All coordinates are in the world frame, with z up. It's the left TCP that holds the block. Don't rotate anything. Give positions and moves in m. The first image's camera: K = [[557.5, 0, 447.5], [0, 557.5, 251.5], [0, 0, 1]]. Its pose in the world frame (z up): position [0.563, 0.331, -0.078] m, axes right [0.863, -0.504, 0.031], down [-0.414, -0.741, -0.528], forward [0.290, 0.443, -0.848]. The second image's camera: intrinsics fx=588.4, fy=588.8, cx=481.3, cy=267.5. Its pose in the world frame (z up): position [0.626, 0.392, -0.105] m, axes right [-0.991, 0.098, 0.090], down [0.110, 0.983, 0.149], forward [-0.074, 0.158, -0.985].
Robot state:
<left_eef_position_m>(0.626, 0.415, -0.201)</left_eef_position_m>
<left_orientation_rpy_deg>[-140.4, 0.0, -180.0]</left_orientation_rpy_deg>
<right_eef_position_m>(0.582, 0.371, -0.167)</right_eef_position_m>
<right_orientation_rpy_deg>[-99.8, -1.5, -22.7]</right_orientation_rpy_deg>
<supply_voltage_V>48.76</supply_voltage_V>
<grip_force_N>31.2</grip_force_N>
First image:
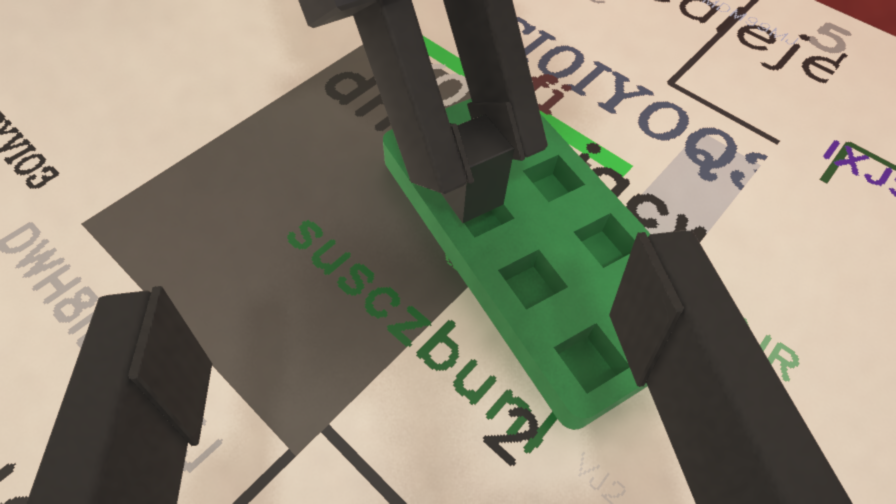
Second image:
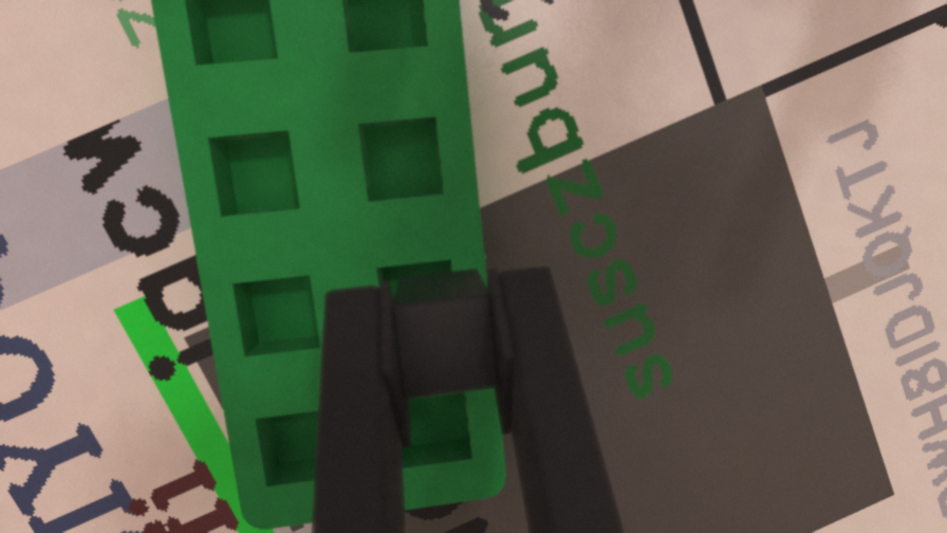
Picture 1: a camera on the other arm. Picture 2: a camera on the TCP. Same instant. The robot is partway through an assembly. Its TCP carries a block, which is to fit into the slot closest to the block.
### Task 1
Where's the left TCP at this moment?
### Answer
(0.626, 0.415, -0.201)
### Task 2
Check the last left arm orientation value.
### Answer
[-140.4, 0.0, -180.0]
